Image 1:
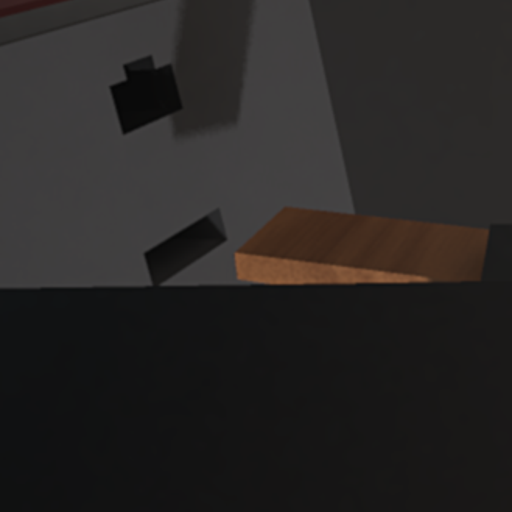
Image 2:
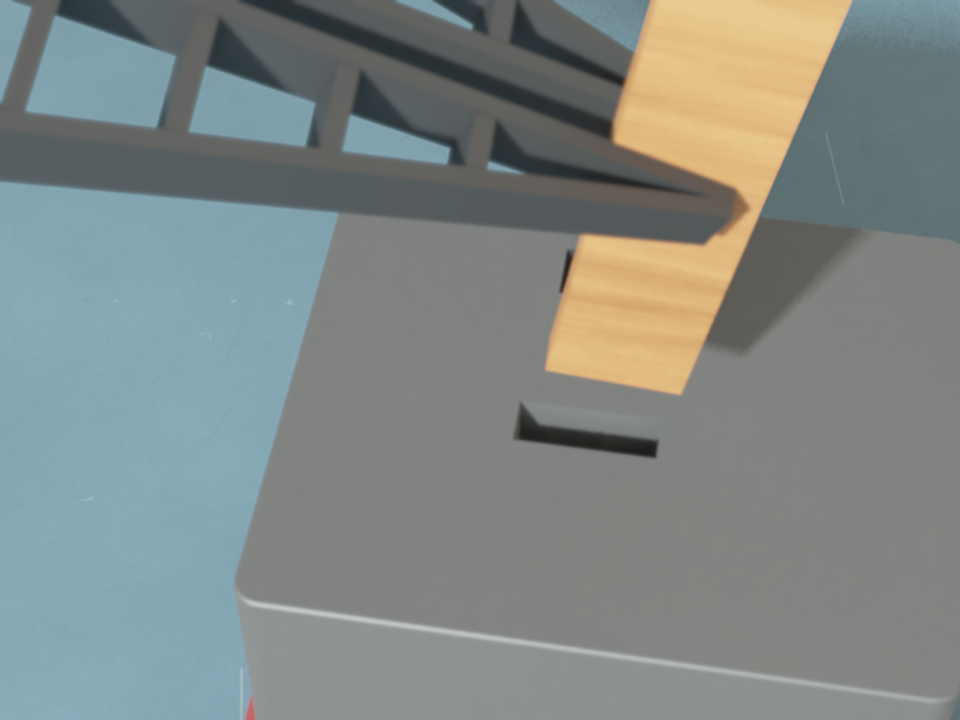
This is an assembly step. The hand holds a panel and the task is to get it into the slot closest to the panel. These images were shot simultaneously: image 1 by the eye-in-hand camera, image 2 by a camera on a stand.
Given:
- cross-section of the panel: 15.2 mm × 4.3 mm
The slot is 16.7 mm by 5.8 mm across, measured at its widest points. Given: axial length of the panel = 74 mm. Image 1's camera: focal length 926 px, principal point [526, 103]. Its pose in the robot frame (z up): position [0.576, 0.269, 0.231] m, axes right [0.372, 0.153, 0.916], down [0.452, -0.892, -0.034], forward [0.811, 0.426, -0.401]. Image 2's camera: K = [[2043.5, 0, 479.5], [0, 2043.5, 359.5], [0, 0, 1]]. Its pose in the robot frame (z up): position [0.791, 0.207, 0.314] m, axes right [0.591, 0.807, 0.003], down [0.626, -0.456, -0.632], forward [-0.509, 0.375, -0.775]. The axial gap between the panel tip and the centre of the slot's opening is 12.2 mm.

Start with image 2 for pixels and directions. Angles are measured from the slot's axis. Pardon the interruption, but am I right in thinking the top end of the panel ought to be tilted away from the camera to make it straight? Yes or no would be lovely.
Yes
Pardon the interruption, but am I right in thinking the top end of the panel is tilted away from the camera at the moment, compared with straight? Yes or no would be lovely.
No
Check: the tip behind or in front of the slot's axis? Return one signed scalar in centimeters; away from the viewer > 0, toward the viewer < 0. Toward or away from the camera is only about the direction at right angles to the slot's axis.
0.0
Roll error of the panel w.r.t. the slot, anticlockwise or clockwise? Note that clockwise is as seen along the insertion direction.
anticlockwise
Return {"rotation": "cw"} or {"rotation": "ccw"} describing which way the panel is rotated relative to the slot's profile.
{"rotation": "ccw"}
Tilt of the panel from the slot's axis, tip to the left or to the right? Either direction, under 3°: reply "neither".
left
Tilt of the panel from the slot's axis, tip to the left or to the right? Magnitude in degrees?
left, 7.5°
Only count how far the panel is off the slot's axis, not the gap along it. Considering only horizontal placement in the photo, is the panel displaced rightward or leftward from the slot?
It's displaced rightward.
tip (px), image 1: [261, 241]
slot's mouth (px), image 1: [187, 246]
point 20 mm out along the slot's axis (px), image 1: [293, 250]
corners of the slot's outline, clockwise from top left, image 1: [143, 253], [219, 207], [227, 240], [153, 289]
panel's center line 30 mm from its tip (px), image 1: [449, 264]
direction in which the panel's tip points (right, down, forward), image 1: [-0.97, -0.08, 0.23]
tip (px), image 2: [614, 366]
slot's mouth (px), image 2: [587, 429]
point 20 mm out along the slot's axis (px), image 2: [595, 317]
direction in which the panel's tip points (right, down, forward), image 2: [-0.12, 0.48, 0.87]
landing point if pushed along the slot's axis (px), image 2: [609, 432]
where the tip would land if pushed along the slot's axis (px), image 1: [199, 239]
